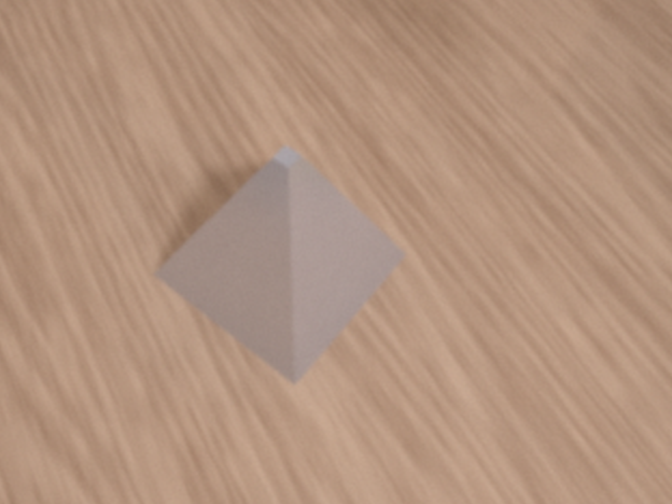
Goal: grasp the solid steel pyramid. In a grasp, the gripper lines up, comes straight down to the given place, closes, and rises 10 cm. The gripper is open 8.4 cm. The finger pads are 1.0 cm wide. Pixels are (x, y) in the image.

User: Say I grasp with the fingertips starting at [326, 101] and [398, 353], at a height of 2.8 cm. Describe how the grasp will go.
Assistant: It slips out as the fingers close.
